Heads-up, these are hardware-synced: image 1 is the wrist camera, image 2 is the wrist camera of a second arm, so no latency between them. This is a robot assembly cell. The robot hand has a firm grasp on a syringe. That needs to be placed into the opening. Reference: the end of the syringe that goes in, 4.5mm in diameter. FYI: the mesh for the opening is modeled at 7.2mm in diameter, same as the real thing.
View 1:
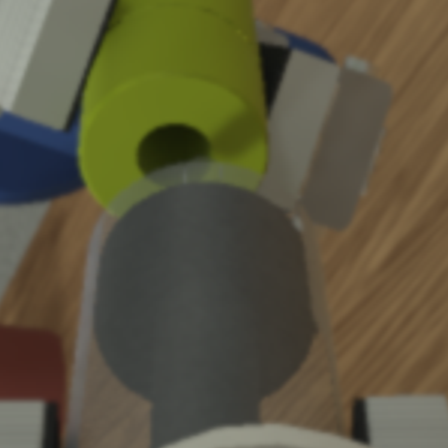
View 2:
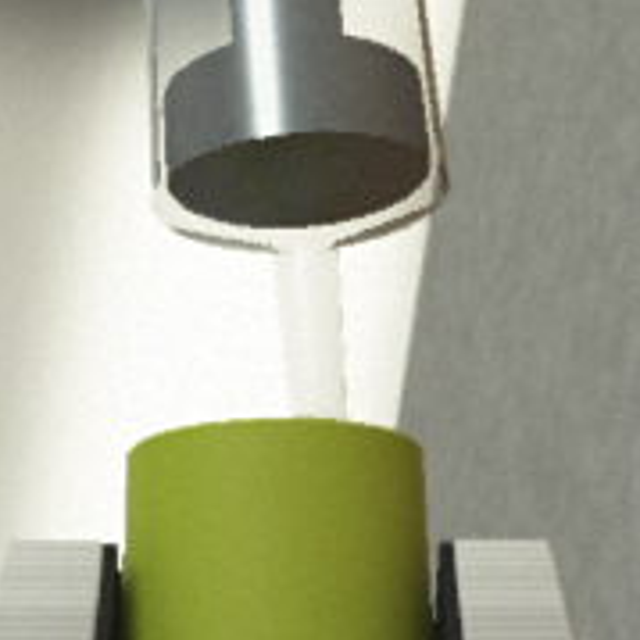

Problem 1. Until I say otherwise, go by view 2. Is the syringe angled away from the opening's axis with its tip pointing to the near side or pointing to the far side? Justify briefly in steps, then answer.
Tip at (318, 418)
20 mm back along its center line: (295, 123)
If it were straight, that would be at (310, 114)
The difference has a component of 7.3 px to the far side
At about 5.77 px/mm, that's 7.3 / 5.77 = 1.3 mm
Its tail end leans asin(1.3 / 20) = 4° that way, so its tip points to the near side
Answer: Near side
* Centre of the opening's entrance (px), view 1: (174, 155)
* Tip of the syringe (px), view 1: (203, 174)
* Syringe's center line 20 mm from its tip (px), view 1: (204, 304)
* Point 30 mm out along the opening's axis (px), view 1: (177, 387)
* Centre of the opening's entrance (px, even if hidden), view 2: (274, 450)
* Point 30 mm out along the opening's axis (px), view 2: (268, 3)
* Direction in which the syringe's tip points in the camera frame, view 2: [0.07, 0.84, -0.54]
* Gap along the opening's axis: 1.9 mm
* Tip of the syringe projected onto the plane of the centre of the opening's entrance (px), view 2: (319, 451)
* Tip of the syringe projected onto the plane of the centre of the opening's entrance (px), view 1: (203, 162)
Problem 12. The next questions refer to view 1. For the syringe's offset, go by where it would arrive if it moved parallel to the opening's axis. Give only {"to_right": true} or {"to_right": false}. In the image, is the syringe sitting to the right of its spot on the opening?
{"to_right": true}
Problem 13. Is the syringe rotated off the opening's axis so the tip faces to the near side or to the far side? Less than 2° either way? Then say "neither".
Far side
